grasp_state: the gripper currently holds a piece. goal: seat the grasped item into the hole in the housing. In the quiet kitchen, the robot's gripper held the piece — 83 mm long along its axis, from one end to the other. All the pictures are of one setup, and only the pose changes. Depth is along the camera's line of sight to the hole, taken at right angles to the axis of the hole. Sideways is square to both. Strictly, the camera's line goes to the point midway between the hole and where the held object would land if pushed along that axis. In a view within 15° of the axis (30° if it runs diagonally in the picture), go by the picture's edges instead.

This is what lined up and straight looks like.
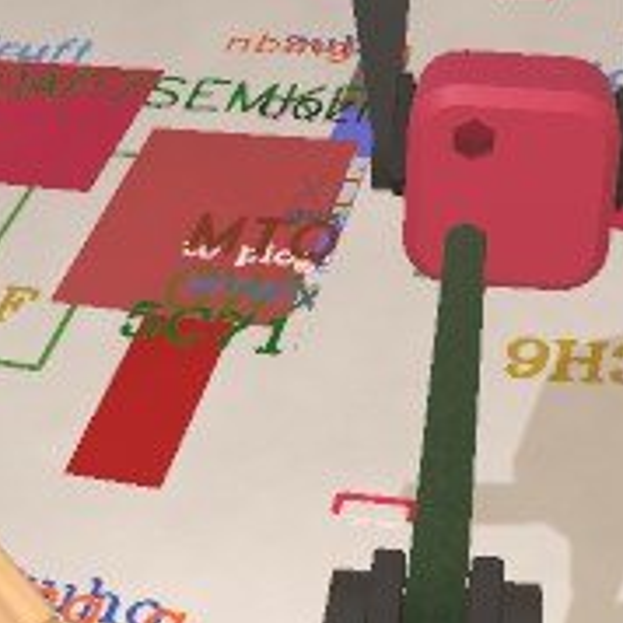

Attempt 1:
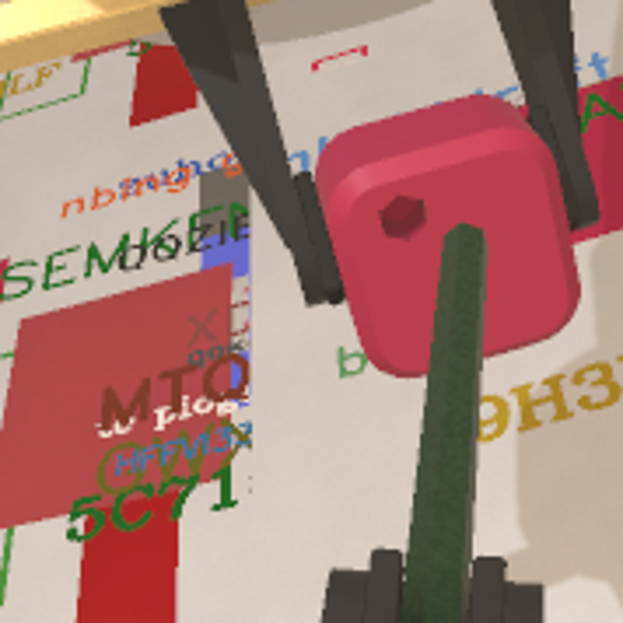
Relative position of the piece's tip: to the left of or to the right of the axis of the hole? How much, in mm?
right, 5.2 mm
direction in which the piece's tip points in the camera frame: [0.07, -0.27, 0.96]

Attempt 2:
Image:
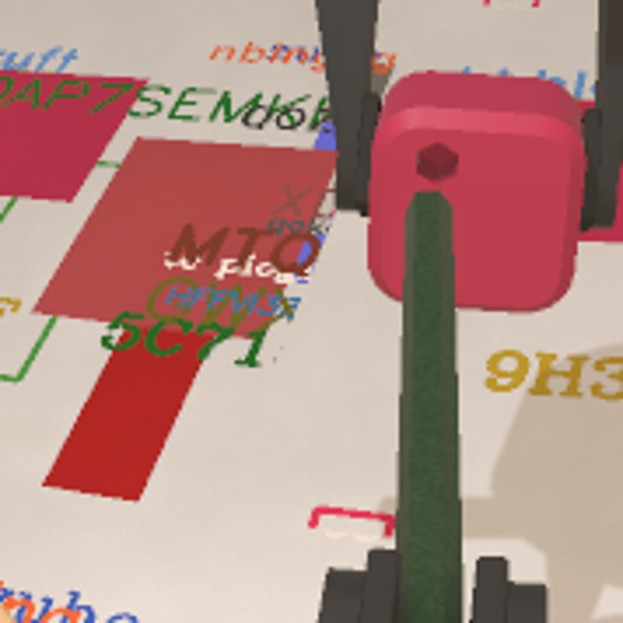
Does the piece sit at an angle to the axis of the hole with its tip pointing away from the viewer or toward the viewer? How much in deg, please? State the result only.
toward, 3°
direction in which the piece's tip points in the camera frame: [0.01, -0.34, 0.94]

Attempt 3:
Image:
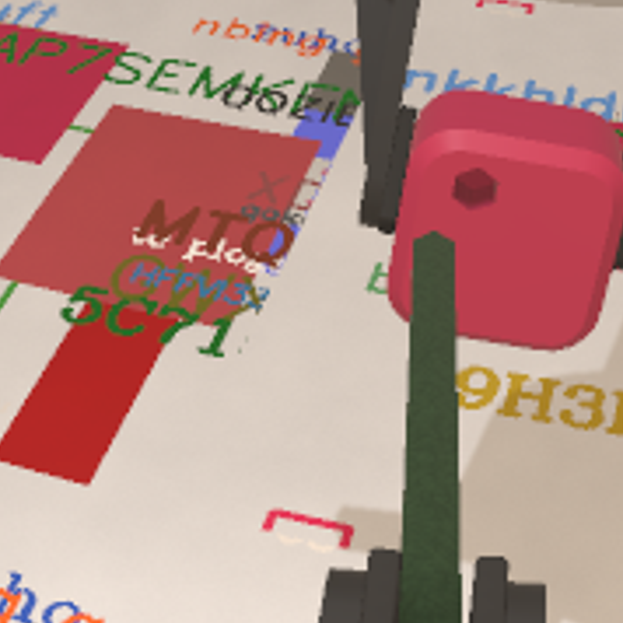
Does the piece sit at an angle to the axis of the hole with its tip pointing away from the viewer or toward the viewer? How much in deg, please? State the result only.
away, 2°
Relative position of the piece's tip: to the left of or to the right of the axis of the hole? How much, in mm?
left, 4.2 mm
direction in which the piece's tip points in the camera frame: [0.02, -0.25, 0.97]

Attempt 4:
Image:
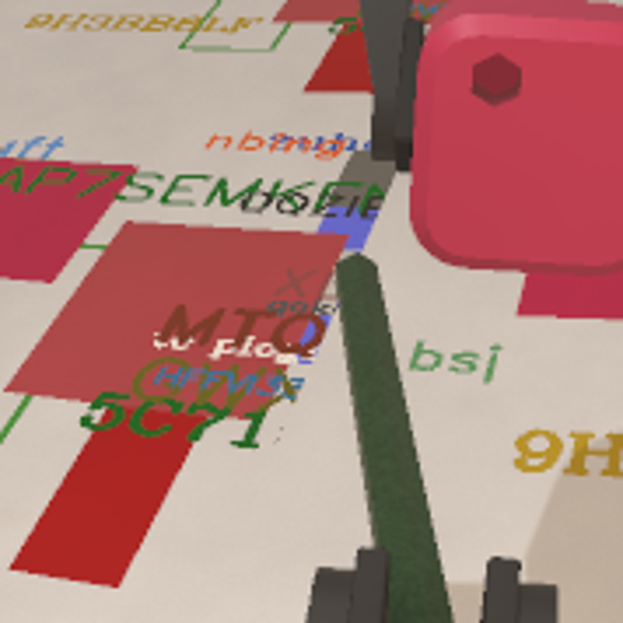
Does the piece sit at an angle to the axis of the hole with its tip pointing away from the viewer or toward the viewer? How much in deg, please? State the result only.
toward, 3°
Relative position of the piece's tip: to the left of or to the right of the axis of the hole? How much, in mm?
left, 11.4 mm
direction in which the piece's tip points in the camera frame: [-0.10, -0.21, 0.97]

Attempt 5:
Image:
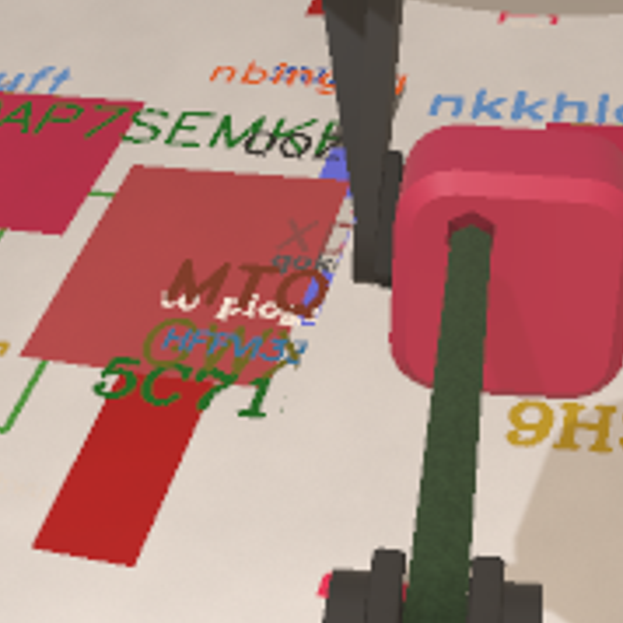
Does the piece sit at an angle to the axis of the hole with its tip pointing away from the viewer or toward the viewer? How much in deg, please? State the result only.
0°
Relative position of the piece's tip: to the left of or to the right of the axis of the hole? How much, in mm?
right, 0.1 mm
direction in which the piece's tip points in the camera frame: [0.08, -0.27, 0.96]

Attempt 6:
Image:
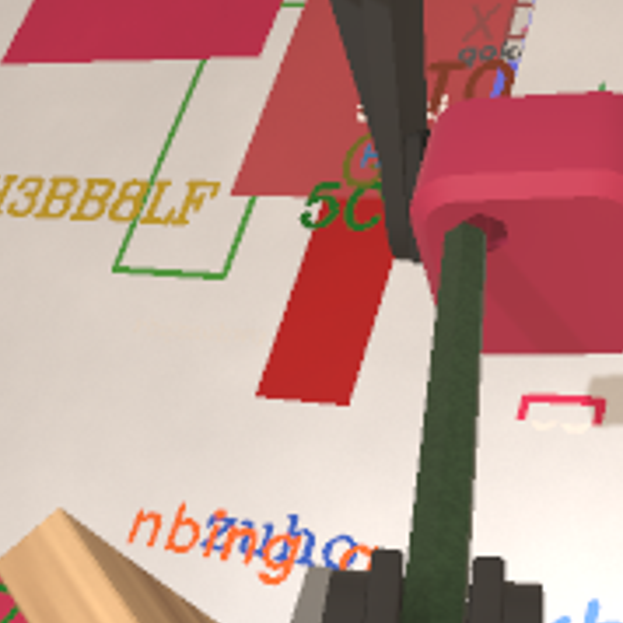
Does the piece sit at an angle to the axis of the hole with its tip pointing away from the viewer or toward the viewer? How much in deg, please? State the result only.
away, 18°
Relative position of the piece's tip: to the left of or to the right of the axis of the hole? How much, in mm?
left, 1.7 mm
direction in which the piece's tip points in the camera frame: [0.07, -0.27, 0.96]
